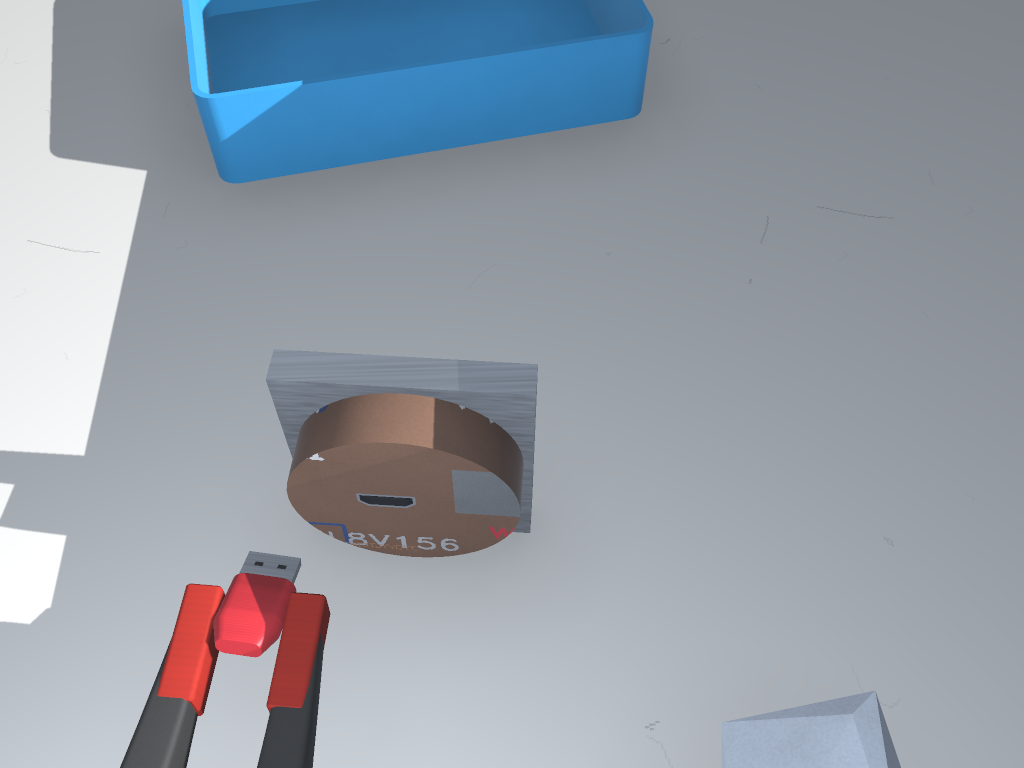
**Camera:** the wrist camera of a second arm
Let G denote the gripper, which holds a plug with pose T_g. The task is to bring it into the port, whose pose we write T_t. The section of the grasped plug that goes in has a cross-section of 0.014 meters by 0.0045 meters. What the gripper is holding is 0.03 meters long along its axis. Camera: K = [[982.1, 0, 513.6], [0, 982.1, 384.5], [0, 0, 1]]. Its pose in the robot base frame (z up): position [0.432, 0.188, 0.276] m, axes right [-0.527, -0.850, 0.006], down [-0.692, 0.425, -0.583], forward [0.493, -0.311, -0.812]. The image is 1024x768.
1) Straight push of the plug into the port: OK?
Not yet. Swing the plug's back end 7° right and 18° away from the camera, pivoting on its tip. Twist it 3° counterclockwise, as seen from its back end. Shift the plug 26 mm right and 16 mm towards the camera. Then guide it straight in.
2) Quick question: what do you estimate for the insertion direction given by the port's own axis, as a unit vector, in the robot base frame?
[0.81, -0.58, 0.00]
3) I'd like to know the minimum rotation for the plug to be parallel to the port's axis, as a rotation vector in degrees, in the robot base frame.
[-11, -15, 3]
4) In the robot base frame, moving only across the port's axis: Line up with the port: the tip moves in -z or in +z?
+z
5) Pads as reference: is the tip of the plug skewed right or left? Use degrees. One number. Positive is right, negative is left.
4
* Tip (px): (275, 559)
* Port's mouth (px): (386, 500)
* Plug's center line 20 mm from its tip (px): (251, 616)
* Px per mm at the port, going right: 3.7
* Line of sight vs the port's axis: 62°
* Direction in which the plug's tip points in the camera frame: [0.11, -0.57, 0.81]
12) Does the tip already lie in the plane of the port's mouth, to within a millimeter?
No
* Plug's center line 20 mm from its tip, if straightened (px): (259, 630)
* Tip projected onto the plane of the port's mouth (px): (287, 510)
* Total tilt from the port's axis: 19°
